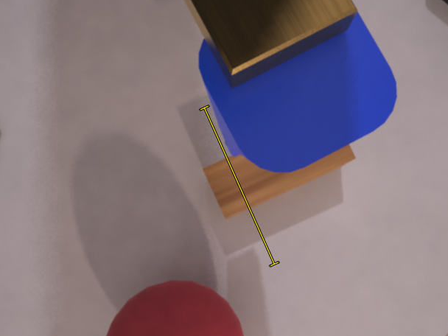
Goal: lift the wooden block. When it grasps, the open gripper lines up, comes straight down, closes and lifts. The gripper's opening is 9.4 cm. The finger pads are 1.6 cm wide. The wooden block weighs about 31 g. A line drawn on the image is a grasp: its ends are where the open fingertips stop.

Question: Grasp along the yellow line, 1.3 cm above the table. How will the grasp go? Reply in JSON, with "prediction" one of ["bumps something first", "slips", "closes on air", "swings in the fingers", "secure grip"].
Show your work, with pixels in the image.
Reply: Open fingertips: (204, 107) and (274, 264)
Way in: clear.
The fingers overlap it by 1.2 cm from their tips.
Width at the pads: 2.7 cm
Once gripped, the pads press on it head-on.
Weight: about 31 g
Center of mass: (276, 167), 2.3 cm horizontally from the middle of where it's gripped
The pads can hold that.
Answer: {"prediction": "secure grip"}
